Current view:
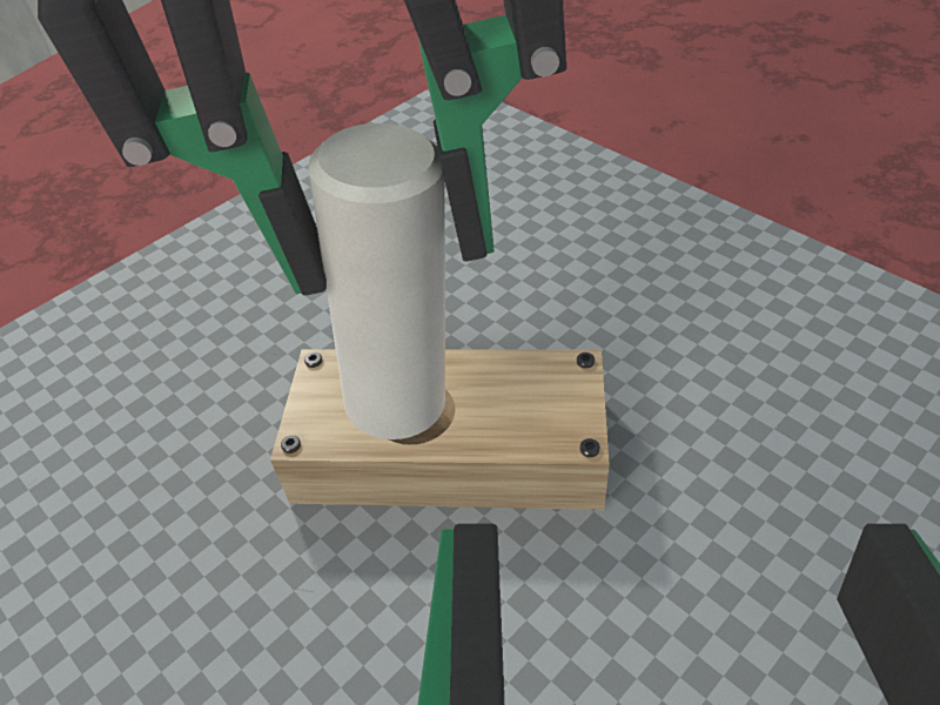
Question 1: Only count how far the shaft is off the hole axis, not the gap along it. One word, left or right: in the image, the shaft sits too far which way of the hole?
left
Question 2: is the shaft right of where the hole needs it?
no
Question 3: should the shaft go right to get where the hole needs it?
yes
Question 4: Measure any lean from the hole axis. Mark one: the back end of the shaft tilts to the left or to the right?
right
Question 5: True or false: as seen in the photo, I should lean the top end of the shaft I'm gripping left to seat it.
True
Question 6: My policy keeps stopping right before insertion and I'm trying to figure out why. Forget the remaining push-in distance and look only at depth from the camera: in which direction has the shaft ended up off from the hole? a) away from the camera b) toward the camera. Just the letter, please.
b
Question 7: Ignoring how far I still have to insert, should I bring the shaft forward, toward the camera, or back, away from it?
I should bring it back.
